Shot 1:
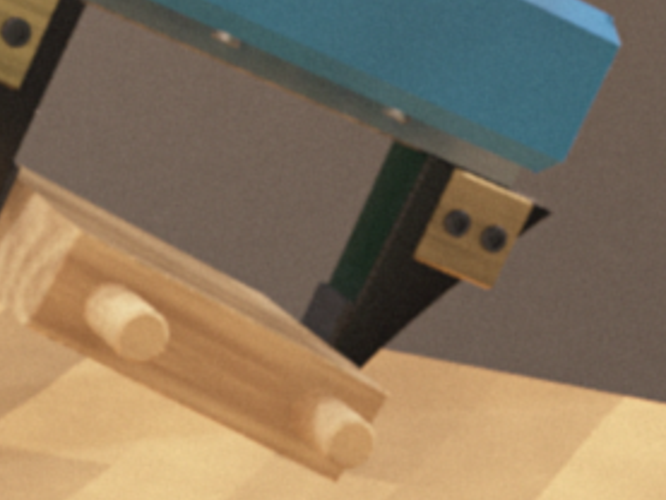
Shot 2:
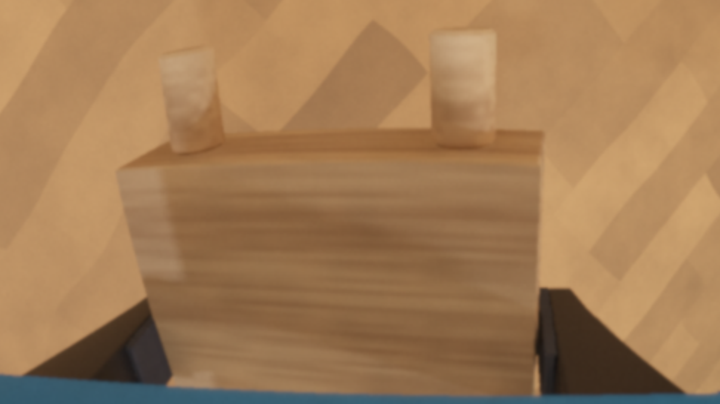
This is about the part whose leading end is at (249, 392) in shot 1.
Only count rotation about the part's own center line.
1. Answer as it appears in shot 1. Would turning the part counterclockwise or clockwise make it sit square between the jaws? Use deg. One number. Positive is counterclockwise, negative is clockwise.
5
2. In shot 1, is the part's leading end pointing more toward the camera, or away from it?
toward
